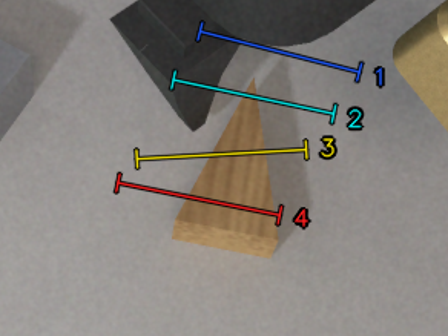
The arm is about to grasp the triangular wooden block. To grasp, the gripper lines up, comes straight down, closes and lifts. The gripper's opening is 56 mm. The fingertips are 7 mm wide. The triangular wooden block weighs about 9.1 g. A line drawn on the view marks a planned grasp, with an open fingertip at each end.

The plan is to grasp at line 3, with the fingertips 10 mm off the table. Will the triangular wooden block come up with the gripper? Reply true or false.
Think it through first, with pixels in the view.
Open fingertips: [136, 158] and [306, 149]
Way in: clear.
The fingers overlap it by 6 mm from their tips.
Width at the pads: 17 mm
Once gripped, the pads press on it about 15° from head-on.
Weight: about 9.1 g
Center of mass: [233, 187], 11 mm horizontally from the middle of where it's gripped
The pads can hold that.
Answer: true
